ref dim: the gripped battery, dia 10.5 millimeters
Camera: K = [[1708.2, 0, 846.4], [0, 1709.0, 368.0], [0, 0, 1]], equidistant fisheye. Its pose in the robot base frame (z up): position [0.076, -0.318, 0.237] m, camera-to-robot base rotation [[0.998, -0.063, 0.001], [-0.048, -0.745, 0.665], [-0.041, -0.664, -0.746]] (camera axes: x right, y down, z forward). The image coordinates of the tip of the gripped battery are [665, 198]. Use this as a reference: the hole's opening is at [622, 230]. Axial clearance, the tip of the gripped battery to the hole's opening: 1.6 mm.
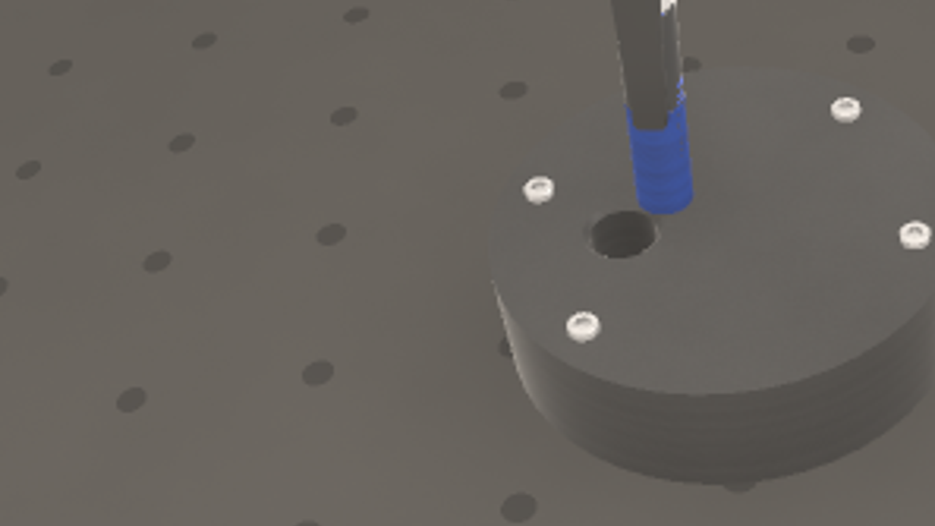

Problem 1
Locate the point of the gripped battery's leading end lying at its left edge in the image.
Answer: [638, 202]
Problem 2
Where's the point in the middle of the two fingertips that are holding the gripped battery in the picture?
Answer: [656, 97]
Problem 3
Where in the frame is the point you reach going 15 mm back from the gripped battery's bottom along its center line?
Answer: [658, 134]
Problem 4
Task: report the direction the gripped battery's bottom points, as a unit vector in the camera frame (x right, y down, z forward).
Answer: [0.01, 0.68, 0.73]
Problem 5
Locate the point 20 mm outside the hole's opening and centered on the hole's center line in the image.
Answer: [607, 147]
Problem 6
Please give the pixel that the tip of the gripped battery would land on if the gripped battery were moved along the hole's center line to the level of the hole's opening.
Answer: [666, 204]
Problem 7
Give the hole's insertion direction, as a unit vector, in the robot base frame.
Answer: [0.00, 0.00, -1.00]
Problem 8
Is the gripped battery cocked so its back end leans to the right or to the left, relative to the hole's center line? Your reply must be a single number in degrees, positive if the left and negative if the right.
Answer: -2
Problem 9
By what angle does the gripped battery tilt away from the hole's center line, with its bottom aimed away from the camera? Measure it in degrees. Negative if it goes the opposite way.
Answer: -1
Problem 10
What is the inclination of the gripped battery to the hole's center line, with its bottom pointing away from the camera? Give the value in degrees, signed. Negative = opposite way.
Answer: -1
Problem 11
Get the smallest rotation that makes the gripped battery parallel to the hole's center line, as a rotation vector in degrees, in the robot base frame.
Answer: [1, -2, 0]
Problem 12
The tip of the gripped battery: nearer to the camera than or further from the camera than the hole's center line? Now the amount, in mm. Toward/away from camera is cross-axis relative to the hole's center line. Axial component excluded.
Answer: further, 4.8 mm
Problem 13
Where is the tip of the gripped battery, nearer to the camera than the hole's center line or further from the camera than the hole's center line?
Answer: further
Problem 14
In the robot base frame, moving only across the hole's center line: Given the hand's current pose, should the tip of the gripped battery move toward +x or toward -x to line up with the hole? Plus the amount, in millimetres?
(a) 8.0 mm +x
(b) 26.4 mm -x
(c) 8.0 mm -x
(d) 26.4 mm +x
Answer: c
